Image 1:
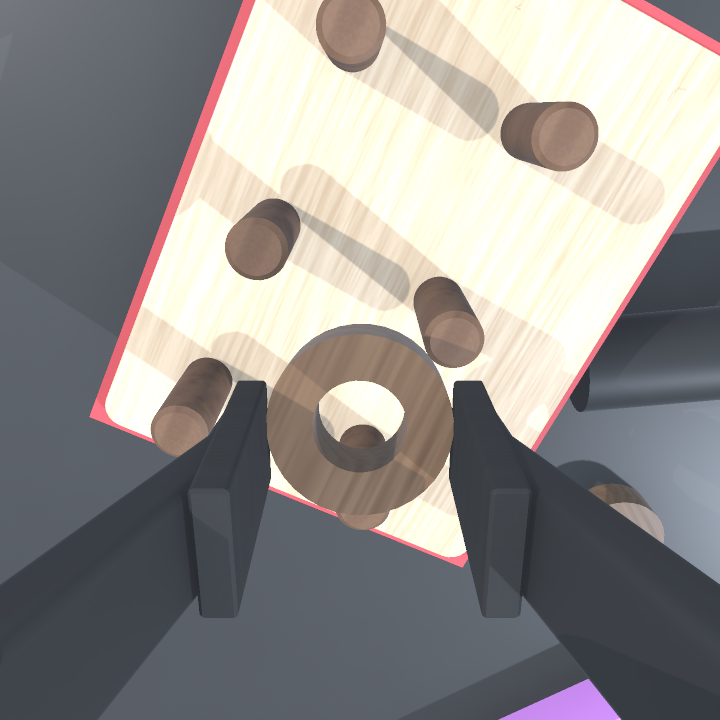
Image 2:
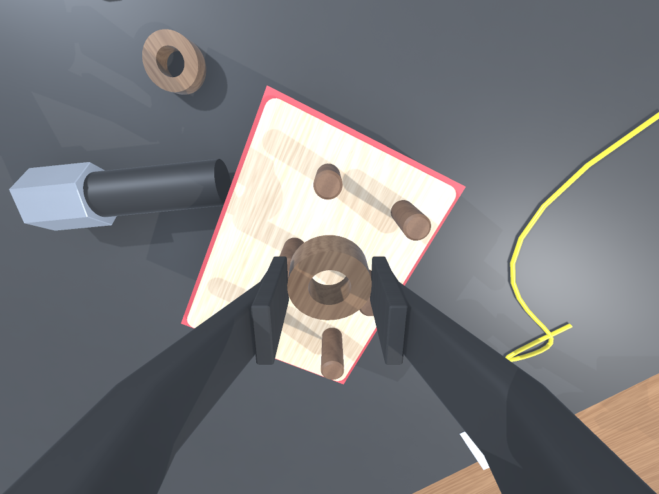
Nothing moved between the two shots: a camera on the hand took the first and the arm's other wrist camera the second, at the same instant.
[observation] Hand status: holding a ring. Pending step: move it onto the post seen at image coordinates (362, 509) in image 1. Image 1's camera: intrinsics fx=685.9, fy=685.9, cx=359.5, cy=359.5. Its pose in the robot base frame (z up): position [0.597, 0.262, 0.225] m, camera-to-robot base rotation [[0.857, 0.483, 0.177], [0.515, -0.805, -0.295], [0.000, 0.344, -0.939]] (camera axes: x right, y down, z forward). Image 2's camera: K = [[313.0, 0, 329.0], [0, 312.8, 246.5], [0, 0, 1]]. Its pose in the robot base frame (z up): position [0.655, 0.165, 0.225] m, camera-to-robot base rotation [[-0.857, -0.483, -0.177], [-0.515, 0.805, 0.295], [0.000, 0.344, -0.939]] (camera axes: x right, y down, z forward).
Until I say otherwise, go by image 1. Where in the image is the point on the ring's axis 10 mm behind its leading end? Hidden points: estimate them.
(360,421)
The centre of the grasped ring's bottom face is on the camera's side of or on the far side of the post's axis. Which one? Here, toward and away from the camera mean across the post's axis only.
Camera's side
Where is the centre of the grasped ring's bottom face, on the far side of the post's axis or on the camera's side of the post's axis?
Camera's side
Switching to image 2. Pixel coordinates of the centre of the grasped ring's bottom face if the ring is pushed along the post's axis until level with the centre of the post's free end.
(328,255)
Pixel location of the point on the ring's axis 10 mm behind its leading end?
(329,282)
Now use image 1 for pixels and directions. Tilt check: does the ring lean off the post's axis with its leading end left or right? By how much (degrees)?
2 deg right
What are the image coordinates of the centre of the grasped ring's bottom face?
(361,407)
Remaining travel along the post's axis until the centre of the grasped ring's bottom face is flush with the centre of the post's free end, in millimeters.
16.2 mm
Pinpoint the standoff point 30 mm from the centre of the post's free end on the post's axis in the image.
(363,592)
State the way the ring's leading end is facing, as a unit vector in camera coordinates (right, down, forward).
[0.03, -0.19, 0.98]
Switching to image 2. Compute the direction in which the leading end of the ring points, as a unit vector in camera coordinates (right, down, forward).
[-0.03, -0.49, 0.87]
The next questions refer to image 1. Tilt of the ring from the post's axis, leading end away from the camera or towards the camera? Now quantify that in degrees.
9 deg away
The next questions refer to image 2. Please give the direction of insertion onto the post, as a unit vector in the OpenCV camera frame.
[0.00, -0.34, 0.94]
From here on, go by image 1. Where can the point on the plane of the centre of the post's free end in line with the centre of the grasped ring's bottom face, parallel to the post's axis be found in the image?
(361,377)
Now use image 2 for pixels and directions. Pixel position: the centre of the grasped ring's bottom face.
(328,269)
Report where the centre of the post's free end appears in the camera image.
(327,185)
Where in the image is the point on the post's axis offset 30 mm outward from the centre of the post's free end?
(327,198)
